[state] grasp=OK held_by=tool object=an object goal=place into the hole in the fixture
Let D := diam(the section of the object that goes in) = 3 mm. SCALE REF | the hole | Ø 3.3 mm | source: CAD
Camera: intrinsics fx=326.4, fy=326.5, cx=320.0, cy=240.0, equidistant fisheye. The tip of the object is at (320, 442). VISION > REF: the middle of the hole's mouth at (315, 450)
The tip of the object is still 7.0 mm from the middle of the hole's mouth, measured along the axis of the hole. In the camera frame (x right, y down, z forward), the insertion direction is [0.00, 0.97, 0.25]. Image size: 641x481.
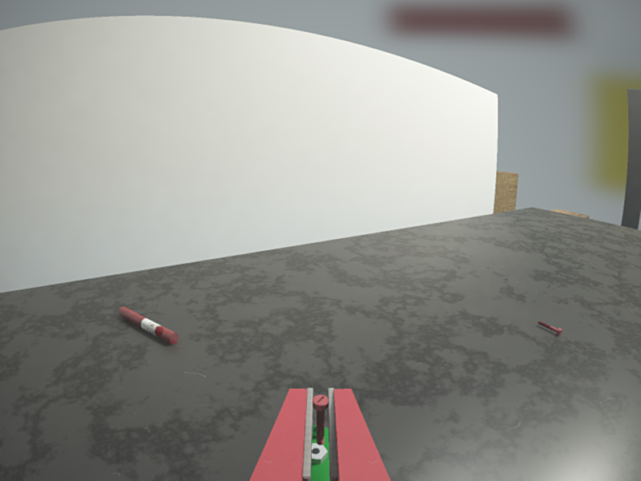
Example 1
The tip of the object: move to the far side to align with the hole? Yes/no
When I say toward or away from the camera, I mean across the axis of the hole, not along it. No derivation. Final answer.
yes
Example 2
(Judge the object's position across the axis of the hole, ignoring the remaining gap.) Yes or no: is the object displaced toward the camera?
Yes
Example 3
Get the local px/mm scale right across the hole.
2.5
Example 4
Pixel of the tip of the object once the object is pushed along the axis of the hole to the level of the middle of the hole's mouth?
(320, 453)
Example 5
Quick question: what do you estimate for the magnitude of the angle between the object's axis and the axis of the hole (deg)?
0.0
